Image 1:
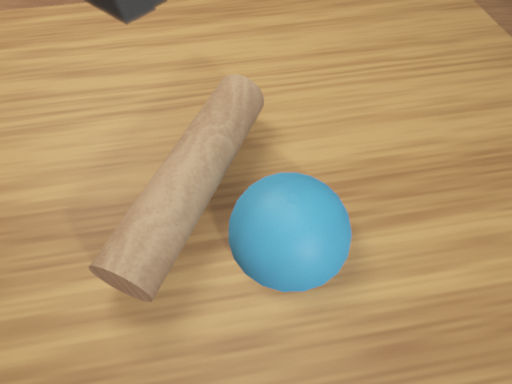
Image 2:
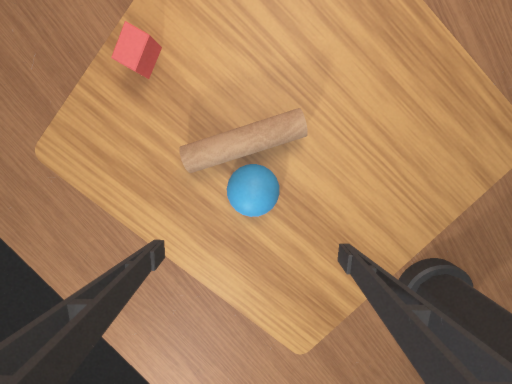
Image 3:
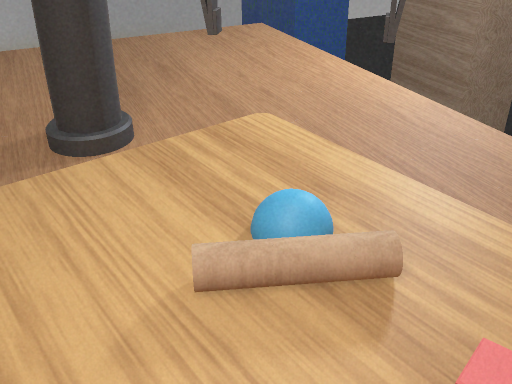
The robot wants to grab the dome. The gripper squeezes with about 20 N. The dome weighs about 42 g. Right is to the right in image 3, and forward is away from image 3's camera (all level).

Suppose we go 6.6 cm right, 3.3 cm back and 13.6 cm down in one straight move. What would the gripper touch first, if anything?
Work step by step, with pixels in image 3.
Path of the gripper's tip: (298, 36) to (387, 236)
Height above the table: 14.8 cm to 1.1 cm
After 13.1 cm, a finger hits the dome at (295, 195).
Answer: The dome
